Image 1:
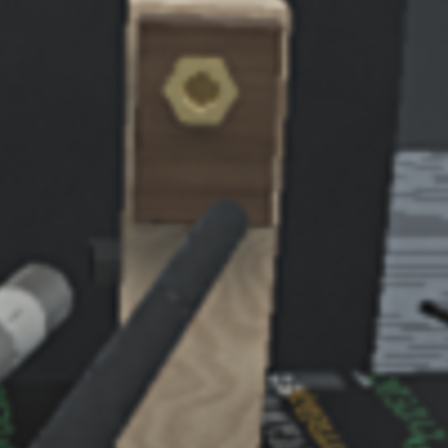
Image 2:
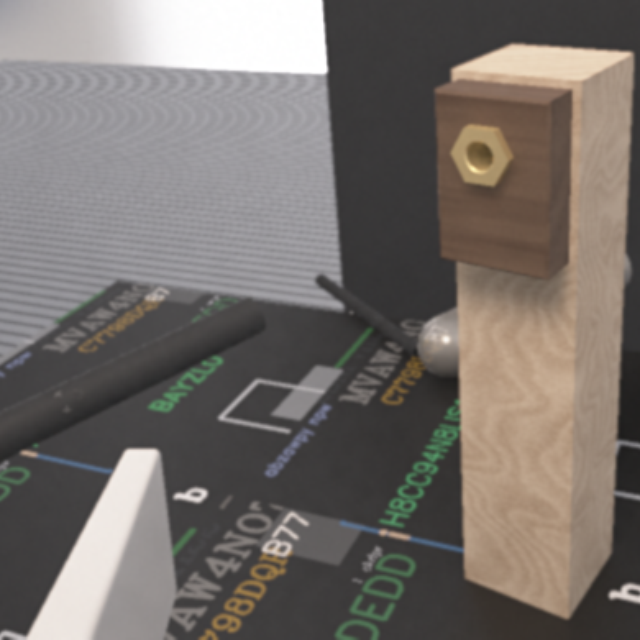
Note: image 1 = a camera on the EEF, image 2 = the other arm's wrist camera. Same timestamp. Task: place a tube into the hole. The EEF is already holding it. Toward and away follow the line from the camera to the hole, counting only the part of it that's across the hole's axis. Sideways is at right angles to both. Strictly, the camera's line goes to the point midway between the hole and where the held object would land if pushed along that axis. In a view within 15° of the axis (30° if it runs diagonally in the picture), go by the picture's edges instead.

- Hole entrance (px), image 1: (200, 91)
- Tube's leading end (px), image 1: (226, 221)
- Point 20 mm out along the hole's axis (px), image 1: (203, 107)
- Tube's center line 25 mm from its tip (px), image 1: (186, 280)
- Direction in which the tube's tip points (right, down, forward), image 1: [0.37, -0.43, 0.82]
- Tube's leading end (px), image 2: (254, 315)
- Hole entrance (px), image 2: (478, 157)
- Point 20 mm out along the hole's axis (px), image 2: (438, 180)
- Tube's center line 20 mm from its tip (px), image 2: (158, 361)
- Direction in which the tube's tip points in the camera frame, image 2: [0.74, -0.35, 0.58]
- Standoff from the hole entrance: 90 mm
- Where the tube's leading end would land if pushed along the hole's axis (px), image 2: (486, 174)
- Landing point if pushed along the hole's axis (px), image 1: (209, 111)

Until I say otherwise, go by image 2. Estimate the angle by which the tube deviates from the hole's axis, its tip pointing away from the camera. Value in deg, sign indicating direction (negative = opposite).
-14.4

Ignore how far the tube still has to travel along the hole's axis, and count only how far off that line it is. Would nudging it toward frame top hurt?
No

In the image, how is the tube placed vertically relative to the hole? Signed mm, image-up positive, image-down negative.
-5 mm

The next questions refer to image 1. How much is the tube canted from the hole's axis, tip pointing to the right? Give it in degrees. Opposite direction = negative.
14.5

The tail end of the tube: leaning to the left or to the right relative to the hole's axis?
Left

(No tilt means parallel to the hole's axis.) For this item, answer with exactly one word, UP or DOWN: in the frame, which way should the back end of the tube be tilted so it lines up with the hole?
UP
